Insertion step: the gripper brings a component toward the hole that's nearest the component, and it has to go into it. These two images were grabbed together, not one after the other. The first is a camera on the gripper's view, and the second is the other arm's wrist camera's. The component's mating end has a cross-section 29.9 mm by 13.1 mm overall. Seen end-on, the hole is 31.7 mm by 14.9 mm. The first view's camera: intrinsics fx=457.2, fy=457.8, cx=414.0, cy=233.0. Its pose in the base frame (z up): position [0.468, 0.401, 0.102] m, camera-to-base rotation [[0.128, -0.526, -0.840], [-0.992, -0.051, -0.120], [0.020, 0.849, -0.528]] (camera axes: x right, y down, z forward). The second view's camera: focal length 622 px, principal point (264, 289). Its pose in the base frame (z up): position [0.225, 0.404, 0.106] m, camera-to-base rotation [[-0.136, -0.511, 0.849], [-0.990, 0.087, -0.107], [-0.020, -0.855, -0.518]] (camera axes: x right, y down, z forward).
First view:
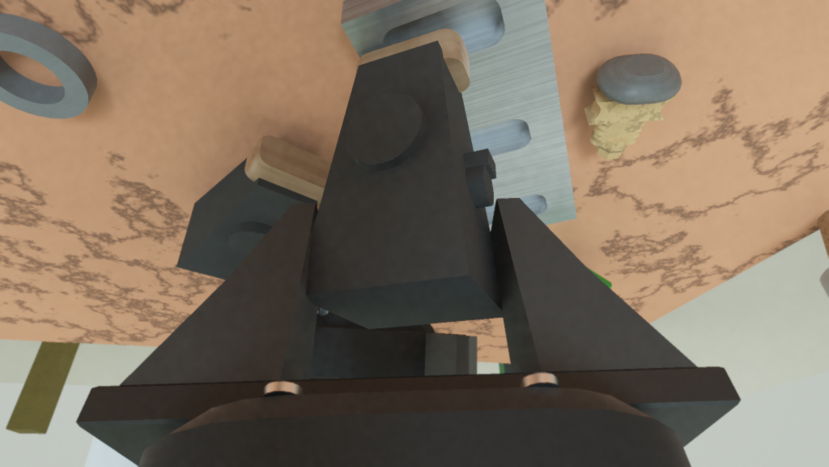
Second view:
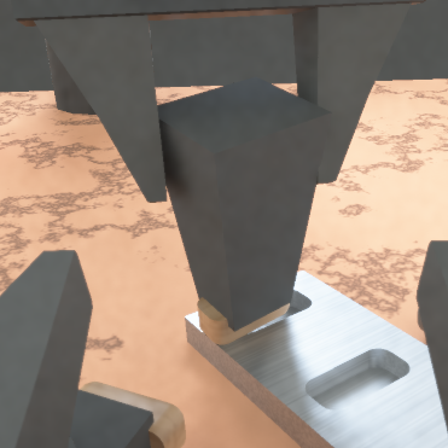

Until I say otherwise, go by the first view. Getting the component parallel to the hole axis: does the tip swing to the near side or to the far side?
Far side

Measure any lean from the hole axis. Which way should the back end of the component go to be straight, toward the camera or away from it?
Toward the camera, by 8°.

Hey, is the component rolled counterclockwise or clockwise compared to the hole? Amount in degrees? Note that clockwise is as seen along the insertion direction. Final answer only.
Counterclockwise, 1°

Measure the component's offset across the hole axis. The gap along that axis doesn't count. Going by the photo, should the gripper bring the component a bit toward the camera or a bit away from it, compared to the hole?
A bit toward the camera, 4 mm.

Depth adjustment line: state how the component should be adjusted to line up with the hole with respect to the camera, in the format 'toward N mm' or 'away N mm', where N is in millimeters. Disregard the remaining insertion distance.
toward 4 mm

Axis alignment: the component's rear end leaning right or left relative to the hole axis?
Left

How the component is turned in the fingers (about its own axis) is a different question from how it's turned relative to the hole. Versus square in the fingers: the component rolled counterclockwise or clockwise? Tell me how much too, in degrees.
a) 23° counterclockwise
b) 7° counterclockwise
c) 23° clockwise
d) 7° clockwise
a
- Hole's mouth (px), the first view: (443, 37)
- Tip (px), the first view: (411, 58)
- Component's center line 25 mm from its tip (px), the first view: (411, 134)
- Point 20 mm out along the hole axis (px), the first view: (447, 89)
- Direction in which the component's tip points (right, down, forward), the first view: [0.01, -0.91, 0.41]
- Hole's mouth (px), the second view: (266, 310)
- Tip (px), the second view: (245, 318)
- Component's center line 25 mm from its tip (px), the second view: (242, 254)
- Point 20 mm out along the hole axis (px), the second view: (265, 256)
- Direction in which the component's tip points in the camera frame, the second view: [0.01, 0.78, 0.63]
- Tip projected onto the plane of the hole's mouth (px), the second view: (245, 322)
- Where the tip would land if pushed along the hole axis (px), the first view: (411, 54)

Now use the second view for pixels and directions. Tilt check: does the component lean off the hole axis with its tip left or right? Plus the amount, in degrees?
0°
